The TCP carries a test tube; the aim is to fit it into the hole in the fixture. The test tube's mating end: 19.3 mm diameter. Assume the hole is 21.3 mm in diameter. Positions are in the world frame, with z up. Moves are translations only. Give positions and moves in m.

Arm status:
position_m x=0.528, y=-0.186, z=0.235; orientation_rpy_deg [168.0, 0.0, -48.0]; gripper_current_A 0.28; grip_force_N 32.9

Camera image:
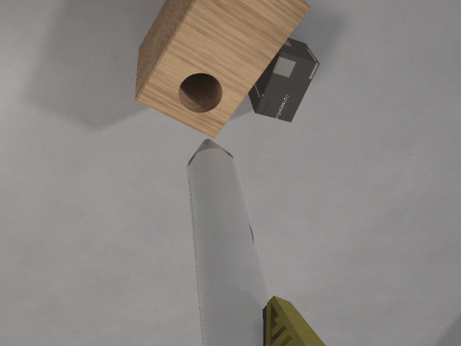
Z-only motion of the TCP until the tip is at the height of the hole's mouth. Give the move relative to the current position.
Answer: x=0.000, y=0.000, z=-0.043
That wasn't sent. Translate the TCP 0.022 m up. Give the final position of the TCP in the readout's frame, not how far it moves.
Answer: x=0.528, y=-0.186, z=0.257
